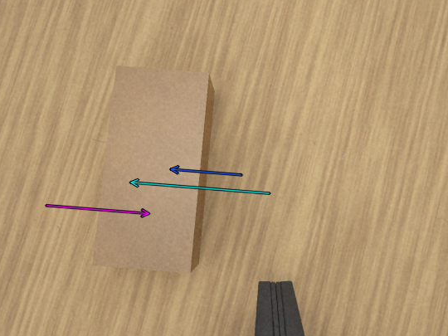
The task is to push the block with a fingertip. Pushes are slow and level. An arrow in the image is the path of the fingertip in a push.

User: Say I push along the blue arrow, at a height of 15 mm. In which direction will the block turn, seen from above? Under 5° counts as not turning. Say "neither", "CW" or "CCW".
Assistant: neither
